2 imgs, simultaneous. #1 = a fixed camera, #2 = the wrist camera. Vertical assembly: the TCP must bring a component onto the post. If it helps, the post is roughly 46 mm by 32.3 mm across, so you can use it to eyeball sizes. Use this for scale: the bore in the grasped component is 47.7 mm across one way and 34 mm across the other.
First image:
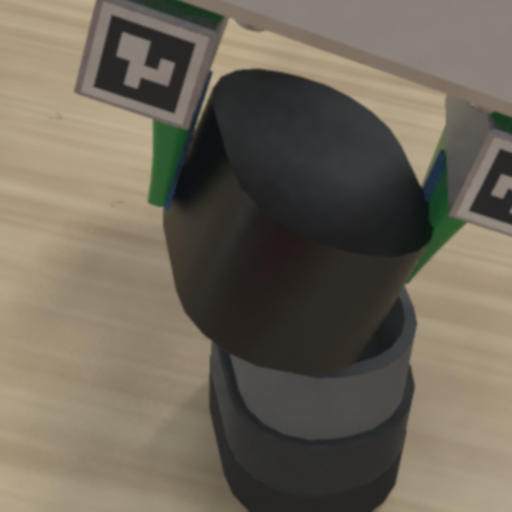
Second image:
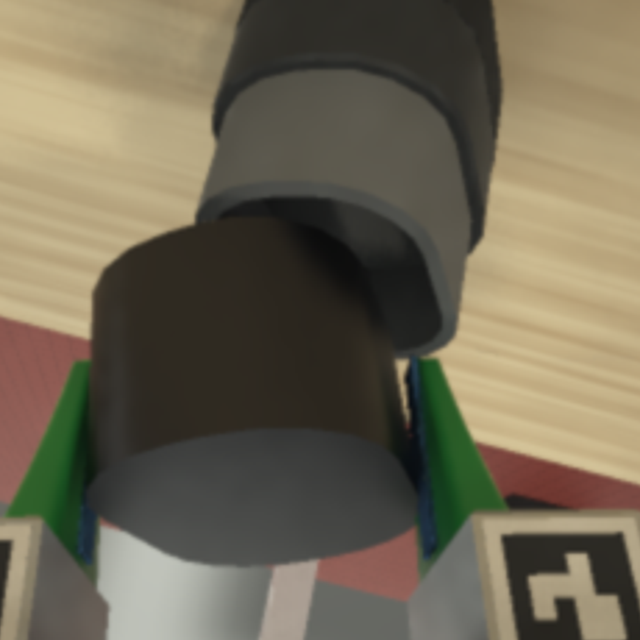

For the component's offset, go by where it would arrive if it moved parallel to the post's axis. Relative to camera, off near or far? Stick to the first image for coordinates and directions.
Near
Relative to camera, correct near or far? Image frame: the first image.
Far
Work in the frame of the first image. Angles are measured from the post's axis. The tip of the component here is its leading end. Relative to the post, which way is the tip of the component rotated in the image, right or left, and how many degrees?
Left, 17 degrees
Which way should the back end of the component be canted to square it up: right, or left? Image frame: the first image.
It should be canted left.
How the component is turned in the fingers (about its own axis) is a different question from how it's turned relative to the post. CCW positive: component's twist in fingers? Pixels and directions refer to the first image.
+19°
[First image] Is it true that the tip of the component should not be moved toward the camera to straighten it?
Yes
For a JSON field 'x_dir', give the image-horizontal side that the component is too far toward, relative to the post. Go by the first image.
left
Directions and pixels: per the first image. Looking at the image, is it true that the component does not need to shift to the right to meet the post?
No
